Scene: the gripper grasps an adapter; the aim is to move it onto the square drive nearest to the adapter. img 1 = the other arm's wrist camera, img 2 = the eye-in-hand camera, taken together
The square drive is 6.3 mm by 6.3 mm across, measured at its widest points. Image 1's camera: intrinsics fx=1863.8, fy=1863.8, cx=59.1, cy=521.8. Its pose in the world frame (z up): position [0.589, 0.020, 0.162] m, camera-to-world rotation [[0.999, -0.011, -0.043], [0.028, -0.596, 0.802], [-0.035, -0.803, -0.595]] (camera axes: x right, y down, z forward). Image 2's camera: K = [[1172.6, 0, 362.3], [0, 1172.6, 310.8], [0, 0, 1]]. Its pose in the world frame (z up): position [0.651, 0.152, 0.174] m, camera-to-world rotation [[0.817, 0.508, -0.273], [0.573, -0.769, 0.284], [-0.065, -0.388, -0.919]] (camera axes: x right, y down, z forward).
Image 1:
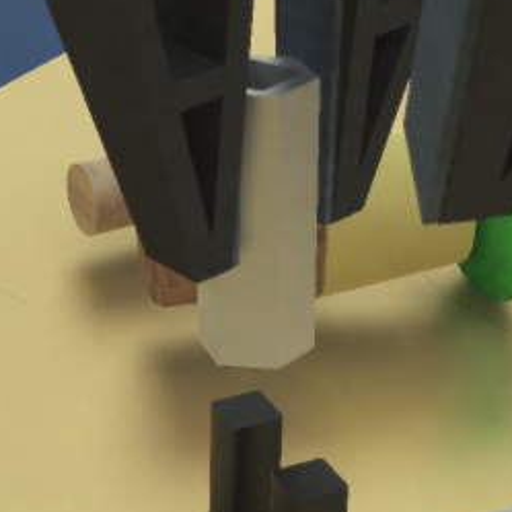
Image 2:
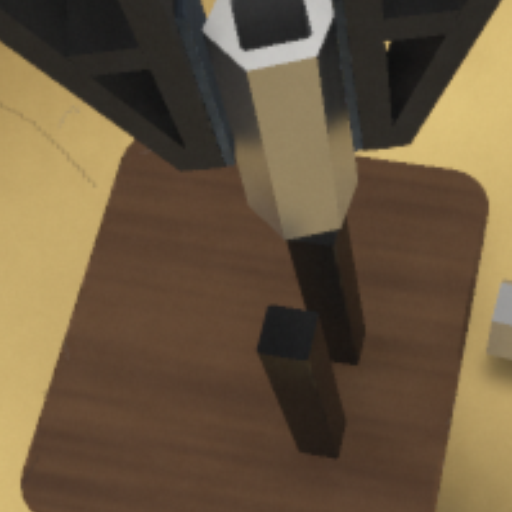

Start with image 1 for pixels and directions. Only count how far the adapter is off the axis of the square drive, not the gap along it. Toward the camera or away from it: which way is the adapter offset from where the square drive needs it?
Toward
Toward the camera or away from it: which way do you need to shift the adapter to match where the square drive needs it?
Away
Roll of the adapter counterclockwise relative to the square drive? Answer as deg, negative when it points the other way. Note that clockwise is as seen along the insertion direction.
24
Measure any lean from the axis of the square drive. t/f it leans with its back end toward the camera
false
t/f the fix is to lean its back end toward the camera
true
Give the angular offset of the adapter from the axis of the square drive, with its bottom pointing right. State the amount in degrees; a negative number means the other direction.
2
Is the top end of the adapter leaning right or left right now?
Left
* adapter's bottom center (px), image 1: (255, 345)
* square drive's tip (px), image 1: (246, 409)
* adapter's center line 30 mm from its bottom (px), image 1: (256, 84)
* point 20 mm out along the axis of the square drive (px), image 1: (251, 253)
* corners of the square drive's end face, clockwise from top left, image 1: (209, 402), (258, 389), (284, 416), (234, 430)
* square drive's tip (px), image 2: (314, 219)
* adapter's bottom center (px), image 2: (303, 195)
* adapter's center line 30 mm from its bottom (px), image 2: (272, 23)
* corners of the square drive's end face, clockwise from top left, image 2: (295, 193), (345, 201), (334, 246), (284, 238)
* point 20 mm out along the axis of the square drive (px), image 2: (295, 134)
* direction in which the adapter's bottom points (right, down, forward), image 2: [0.05, 0.44, 0.90]
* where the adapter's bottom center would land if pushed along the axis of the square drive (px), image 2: (312, 231)
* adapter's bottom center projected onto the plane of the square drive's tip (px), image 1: (253, 416)
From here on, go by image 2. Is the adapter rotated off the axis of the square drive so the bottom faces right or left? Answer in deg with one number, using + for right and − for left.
-1
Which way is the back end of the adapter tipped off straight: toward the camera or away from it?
The back end is tipped away from the camera.
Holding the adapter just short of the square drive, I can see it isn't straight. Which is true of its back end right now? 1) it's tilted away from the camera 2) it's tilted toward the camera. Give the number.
1
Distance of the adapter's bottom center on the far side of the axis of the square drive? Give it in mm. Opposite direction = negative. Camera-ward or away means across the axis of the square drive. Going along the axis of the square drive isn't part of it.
-1.5
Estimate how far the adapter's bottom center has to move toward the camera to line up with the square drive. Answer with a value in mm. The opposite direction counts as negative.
-1.5
